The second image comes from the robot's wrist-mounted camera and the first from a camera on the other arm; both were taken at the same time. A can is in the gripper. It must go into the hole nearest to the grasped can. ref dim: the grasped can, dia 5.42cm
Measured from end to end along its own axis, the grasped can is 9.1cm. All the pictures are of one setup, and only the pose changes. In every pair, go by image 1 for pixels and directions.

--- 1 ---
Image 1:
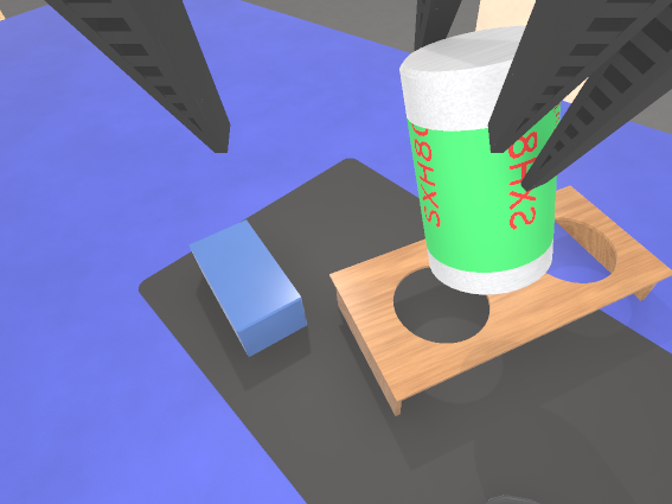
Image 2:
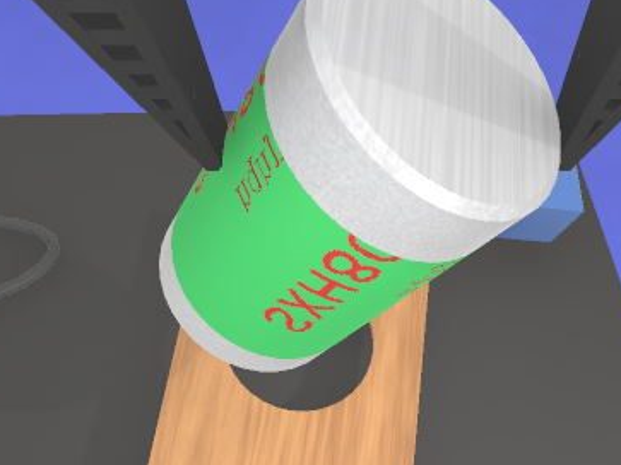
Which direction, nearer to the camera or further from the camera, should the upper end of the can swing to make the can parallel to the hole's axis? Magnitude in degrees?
9.3° nearer
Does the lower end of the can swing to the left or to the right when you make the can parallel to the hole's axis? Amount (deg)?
14.2° left
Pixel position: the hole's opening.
[441, 301]
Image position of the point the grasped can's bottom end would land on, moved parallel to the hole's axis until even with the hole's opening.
[469, 323]
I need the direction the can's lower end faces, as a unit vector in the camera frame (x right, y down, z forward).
[0.22, 0.78, 0.59]

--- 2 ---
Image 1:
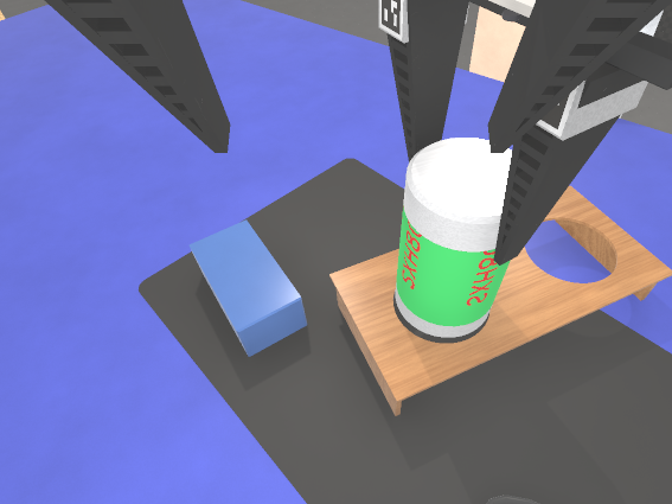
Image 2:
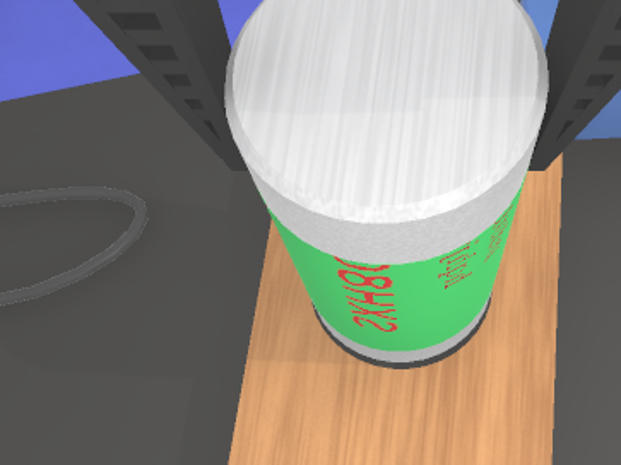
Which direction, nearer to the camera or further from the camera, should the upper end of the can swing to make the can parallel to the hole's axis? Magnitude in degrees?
1.0° further
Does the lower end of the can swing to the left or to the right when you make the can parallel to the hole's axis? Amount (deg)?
1.6° right
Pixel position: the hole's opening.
[441, 301]
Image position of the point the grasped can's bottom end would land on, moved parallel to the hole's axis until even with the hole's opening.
[441, 301]
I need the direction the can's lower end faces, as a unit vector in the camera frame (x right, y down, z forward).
[0.01, 0.62, 0.79]

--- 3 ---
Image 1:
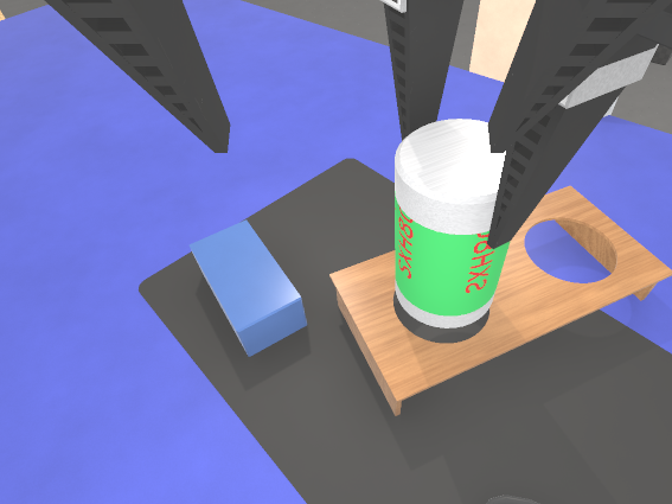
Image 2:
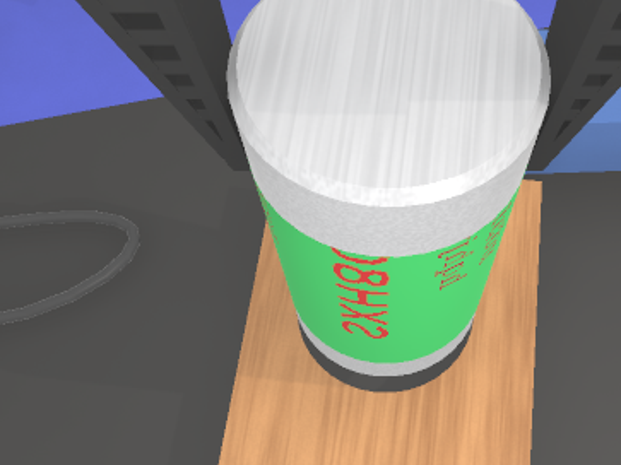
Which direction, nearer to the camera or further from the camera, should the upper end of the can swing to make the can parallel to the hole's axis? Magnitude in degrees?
1.2° further
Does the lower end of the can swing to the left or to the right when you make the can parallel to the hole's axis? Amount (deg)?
1.6° left
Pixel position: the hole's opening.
[441, 301]
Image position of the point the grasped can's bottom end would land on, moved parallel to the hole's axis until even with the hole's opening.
[441, 301]
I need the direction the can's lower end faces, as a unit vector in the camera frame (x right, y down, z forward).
[0.07, 0.63, 0.78]
